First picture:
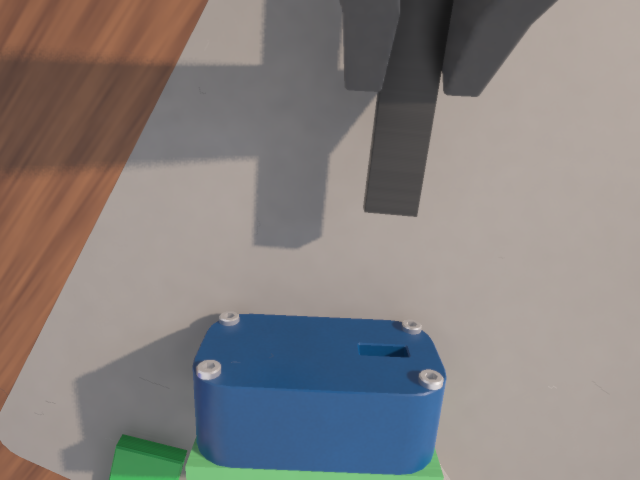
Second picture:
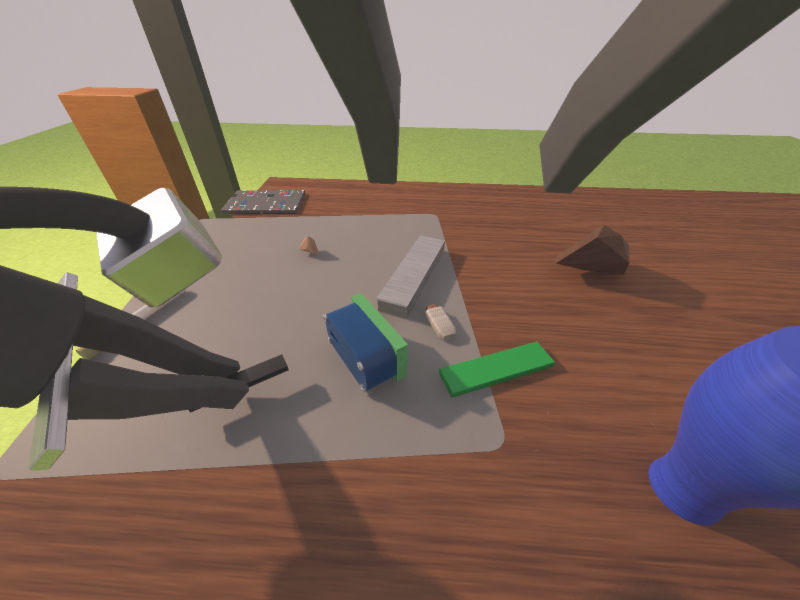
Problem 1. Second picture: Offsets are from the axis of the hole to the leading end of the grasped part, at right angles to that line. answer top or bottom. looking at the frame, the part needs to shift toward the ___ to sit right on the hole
top

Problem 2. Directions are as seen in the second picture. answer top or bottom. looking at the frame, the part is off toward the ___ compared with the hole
bottom

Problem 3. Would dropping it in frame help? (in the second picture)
No

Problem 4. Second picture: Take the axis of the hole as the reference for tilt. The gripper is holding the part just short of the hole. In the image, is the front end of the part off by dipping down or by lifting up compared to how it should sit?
down

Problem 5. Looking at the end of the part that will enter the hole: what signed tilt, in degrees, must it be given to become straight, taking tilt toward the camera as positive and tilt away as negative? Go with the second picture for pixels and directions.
-2°

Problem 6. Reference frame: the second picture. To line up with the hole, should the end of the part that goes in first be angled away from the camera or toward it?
away

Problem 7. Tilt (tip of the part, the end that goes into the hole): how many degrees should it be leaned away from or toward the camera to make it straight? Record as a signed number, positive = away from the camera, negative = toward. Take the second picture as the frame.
2°

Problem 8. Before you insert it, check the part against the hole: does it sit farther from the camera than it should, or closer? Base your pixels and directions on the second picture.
Closer

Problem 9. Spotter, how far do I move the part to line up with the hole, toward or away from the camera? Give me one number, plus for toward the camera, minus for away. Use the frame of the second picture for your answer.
-1.7 mm

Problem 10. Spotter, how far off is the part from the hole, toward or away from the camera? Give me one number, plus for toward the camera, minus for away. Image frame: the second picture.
+1.7 mm
